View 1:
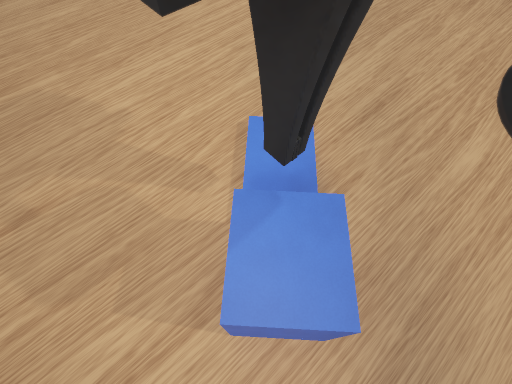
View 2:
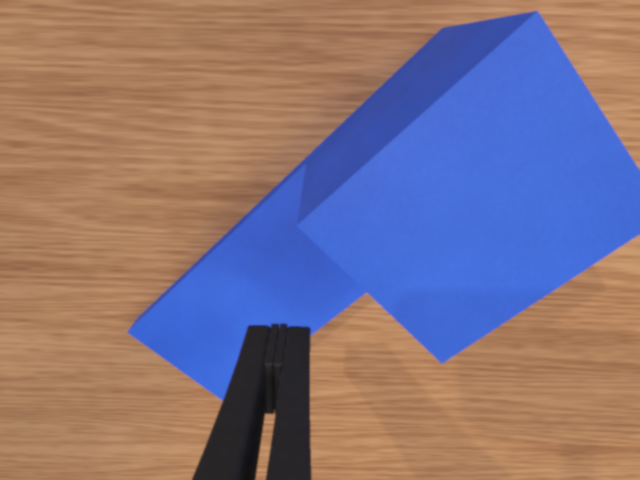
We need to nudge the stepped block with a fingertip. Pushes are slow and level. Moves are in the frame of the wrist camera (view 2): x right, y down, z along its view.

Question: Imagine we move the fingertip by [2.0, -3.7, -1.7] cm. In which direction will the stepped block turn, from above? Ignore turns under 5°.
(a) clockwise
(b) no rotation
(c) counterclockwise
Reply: a
